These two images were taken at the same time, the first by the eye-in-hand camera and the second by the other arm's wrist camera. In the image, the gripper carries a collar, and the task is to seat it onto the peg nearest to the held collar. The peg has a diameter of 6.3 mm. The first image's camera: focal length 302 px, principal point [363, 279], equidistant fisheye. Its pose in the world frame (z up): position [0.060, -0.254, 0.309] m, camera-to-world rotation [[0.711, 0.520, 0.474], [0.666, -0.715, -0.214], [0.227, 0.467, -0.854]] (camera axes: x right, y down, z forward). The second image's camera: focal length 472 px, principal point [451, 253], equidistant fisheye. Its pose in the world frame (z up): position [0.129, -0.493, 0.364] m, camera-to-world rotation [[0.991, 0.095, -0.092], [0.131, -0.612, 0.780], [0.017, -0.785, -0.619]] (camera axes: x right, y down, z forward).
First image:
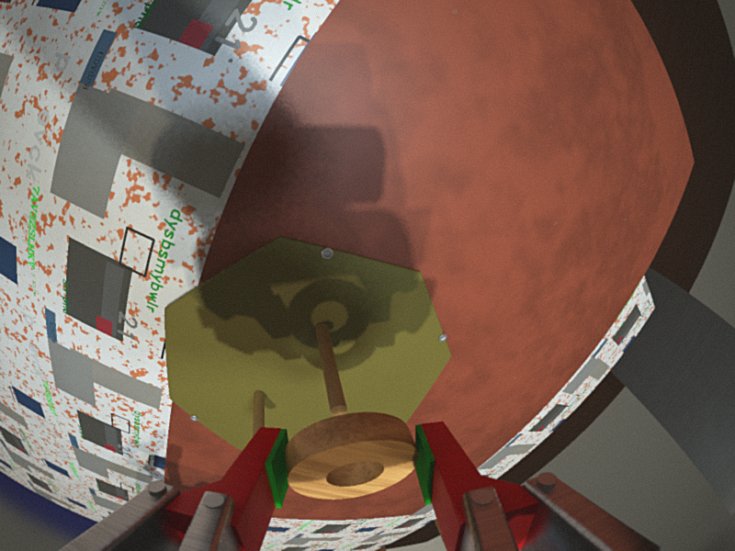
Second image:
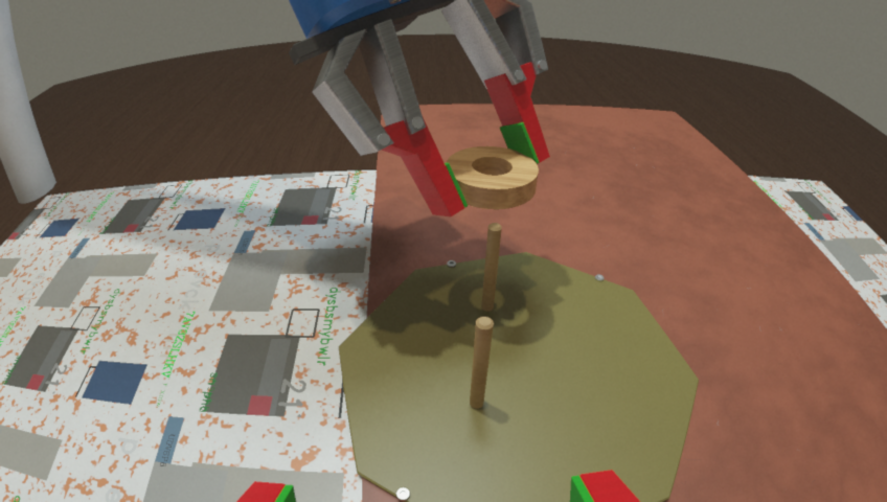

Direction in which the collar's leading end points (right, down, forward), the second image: [-0.01, 0.79, 0.62]
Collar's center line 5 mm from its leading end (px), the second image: [491, 175]

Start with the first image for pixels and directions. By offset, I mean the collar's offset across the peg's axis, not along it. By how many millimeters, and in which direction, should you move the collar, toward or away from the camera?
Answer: 4.8 mm away from the camera

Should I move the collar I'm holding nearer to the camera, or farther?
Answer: I should move it farther.
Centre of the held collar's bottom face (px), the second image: [490, 185]
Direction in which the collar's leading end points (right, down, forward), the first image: [-0.23, -0.46, 0.86]
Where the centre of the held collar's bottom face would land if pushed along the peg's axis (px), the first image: [338, 405]
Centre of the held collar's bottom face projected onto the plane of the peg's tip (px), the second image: [488, 220]
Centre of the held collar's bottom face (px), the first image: [348, 448]
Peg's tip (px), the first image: [339, 412]
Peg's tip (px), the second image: [495, 225]

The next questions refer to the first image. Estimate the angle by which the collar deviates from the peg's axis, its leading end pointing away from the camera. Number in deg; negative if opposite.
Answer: 0
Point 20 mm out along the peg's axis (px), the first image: [350, 459]
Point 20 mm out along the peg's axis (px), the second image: [498, 187]
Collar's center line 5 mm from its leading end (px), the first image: [352, 462]

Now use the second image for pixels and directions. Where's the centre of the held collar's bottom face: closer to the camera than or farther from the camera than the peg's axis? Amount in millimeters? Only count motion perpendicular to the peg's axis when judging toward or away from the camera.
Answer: Farther, 3.6 mm

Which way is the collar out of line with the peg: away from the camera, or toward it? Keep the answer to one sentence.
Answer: It is out of line away from the camera.

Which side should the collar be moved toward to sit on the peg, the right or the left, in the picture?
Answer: right
